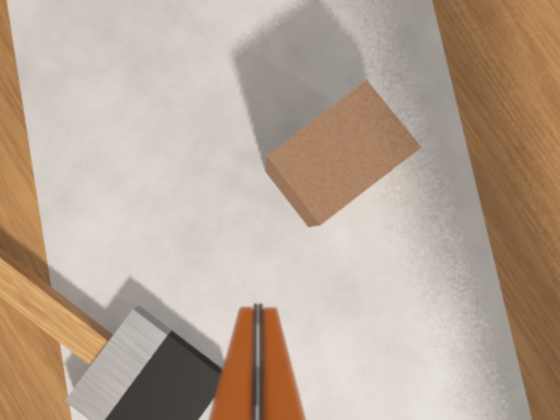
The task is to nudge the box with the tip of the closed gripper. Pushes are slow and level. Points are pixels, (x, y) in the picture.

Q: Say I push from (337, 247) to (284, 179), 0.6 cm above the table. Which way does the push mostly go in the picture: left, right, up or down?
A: up

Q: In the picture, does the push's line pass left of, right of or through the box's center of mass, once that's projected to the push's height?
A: Left of it

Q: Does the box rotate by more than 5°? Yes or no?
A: Yes
